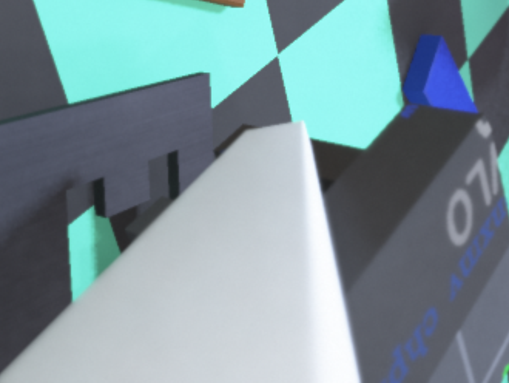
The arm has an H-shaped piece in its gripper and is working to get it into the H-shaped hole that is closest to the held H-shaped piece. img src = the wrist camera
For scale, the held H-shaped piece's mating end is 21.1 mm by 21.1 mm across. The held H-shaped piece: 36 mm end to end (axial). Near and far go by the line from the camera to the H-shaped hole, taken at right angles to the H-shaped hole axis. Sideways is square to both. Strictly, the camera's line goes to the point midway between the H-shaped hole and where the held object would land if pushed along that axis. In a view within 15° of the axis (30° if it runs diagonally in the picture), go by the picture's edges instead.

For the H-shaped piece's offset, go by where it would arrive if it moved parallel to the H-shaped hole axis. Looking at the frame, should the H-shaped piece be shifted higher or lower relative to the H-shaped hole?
Lower
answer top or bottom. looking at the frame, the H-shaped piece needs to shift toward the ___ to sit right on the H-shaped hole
bottom
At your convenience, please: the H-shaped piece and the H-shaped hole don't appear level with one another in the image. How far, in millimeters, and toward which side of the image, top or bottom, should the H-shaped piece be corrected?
Toward the bottom, 3.3 mm
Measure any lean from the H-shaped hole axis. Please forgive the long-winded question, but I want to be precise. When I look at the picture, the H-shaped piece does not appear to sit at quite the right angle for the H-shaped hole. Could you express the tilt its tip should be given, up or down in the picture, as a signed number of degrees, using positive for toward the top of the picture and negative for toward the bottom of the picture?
-4.0°
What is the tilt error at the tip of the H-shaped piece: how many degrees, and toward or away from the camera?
7.0° away from the camera
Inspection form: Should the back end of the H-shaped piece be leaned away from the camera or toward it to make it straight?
The back end should be leaned 7.0° away from the camera.
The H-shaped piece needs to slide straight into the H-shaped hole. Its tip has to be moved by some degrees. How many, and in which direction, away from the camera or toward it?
7.0 degrees, toward the camera.
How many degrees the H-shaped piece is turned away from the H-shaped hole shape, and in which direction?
23.1° counterclockwise
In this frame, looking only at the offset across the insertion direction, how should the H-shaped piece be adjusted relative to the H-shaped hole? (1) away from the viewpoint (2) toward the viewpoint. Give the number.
1
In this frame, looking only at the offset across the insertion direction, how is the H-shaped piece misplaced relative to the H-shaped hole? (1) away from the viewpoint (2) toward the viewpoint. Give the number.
2
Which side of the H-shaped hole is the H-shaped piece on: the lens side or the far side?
the lens side
